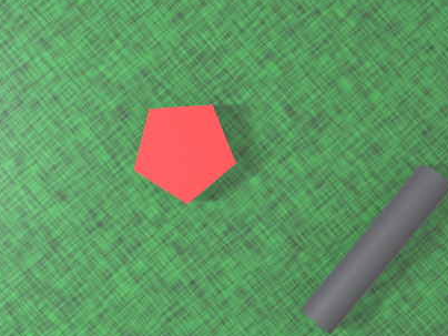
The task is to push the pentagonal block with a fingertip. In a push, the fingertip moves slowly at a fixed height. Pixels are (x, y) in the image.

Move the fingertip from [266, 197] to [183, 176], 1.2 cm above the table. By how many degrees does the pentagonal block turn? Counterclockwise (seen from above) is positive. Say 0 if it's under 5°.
-25
